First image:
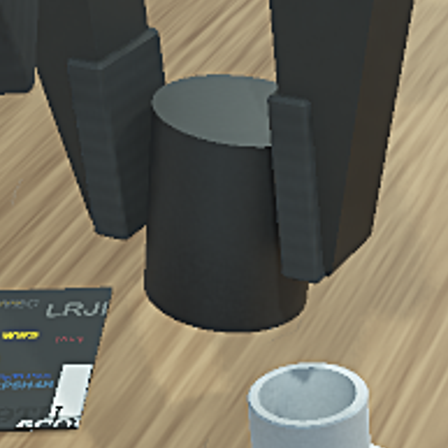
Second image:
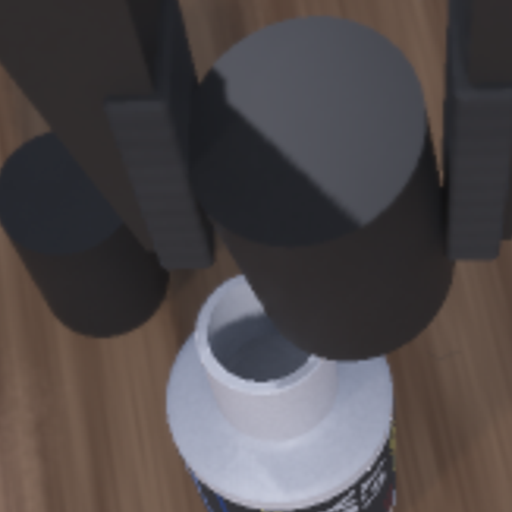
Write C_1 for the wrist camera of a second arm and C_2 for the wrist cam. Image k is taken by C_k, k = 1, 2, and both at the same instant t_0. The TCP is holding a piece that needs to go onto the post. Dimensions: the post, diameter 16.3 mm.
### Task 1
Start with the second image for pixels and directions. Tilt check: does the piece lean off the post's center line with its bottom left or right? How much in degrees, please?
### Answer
right, 9°

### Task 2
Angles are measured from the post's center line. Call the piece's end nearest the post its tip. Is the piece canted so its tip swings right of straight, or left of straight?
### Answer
Right

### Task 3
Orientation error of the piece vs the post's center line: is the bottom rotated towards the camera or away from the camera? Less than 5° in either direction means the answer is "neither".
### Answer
neither
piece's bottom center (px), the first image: (225, 292)
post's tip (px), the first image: (307, 393)
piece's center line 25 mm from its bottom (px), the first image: (240, 112)
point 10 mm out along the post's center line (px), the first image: (302, 328)
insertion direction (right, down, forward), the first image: [0.04, 0.78, 0.63]
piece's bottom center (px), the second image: (355, 267)
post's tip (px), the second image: (263, 330)
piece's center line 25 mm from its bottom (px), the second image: (302, 132)
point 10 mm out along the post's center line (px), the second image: (252, 284)
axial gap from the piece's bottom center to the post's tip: 12.7 mm
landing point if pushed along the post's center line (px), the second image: (360, 326)
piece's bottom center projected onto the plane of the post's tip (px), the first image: (234, 375)
